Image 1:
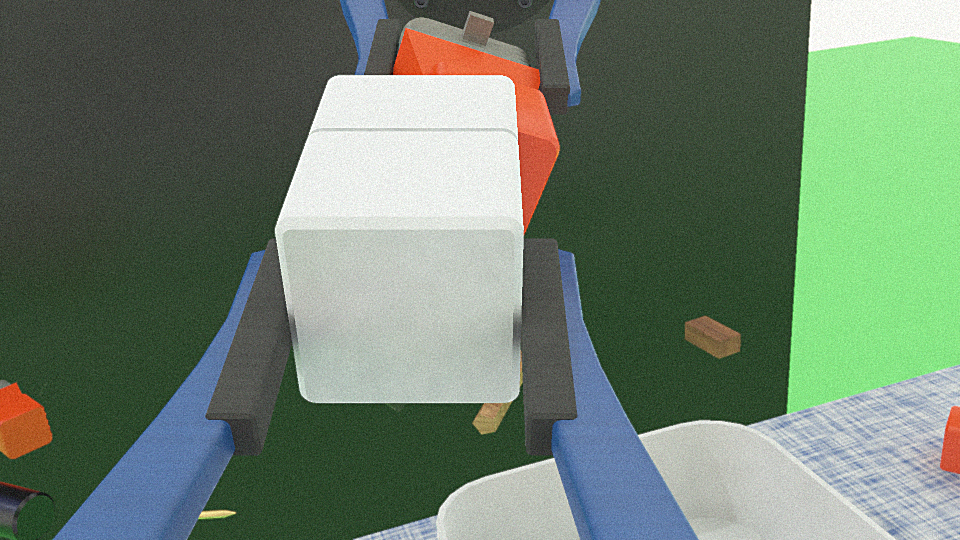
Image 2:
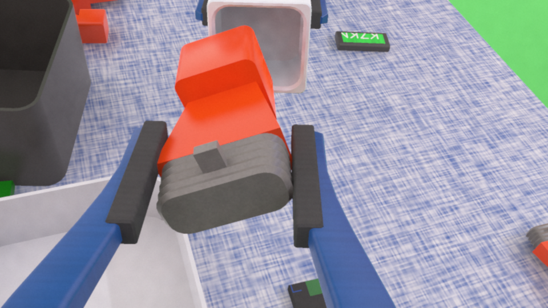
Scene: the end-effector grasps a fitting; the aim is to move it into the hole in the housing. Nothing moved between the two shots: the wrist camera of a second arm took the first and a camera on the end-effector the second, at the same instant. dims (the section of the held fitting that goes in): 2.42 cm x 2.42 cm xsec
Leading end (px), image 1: x=480, y=181
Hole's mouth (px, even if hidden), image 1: x=424, y=159
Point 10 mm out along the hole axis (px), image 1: x=427, y=134
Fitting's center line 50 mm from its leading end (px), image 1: x=466, y=79
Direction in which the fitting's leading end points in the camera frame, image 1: [0.07, 0.55, -0.83]
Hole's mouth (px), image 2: x=259, y=49
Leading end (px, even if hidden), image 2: x=227, y=65
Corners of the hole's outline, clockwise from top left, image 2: x=213, y=7, x=304, y=9, x=299, y=88, x=217, y=86
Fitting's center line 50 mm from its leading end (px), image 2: x=225, y=164
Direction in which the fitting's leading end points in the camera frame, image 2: [-0.06, -0.63, 0.78]
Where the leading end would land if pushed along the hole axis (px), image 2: x=228, y=63
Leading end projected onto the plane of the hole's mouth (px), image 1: x=480, y=185
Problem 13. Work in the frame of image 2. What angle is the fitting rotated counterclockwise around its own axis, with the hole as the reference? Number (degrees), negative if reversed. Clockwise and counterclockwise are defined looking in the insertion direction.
19
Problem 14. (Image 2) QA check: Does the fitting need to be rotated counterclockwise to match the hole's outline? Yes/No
No
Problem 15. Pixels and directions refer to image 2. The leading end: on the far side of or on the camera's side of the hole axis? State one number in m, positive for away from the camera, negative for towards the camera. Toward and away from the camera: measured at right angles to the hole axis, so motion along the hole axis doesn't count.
0.006
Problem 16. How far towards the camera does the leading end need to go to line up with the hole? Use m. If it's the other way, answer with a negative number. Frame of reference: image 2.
0.006
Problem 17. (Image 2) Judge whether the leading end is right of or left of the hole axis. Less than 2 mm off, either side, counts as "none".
Left
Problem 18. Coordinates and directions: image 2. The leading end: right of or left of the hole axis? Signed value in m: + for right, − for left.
-0.009
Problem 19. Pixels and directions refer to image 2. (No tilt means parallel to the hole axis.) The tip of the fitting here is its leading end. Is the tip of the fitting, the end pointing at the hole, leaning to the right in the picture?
No
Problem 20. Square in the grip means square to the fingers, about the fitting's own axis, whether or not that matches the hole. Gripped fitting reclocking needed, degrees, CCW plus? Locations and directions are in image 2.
-19°
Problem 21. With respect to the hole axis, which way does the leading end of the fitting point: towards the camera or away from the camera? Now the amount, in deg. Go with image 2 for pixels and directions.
Towards, 1 deg
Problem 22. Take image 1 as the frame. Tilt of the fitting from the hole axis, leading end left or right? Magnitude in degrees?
Right, 4 deg
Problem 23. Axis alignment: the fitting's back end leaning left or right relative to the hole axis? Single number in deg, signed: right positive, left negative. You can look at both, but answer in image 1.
-4
